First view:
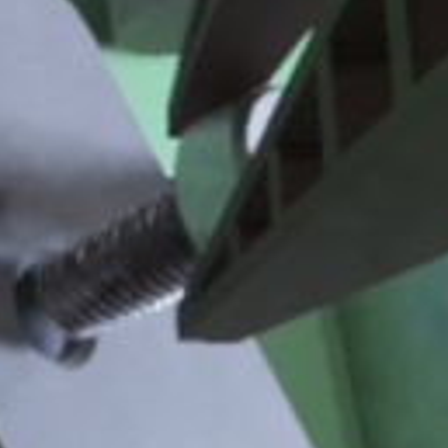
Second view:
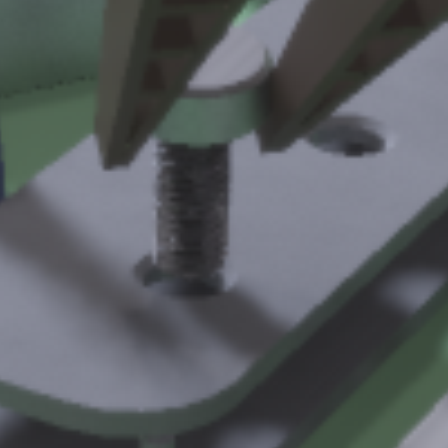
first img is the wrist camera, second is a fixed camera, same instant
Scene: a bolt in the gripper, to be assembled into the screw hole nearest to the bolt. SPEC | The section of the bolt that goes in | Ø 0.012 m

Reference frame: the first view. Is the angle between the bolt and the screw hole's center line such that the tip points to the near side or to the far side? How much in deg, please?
3 degrees to the far side
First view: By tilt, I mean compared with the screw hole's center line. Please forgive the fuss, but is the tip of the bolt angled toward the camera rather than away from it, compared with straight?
No
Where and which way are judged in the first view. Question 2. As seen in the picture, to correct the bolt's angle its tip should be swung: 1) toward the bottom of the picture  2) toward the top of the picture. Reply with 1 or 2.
2
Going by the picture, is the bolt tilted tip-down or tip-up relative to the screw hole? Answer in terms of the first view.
tip-down
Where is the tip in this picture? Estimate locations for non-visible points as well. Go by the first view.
[68, 297]
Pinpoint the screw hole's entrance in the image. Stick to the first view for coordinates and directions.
[57, 309]
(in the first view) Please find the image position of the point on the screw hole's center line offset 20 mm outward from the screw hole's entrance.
[185, 263]
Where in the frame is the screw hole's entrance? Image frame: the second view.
[184, 273]
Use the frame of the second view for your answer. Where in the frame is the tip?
[189, 259]
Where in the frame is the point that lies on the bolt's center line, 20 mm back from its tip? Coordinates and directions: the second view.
[193, 151]
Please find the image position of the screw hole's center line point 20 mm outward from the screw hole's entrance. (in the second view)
[190, 159]
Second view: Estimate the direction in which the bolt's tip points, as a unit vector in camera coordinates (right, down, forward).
[-0.02, 0.82, 0.57]
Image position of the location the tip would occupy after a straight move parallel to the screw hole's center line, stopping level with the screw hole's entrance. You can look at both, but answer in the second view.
[188, 278]
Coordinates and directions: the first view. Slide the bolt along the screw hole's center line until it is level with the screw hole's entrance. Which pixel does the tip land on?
[47, 305]
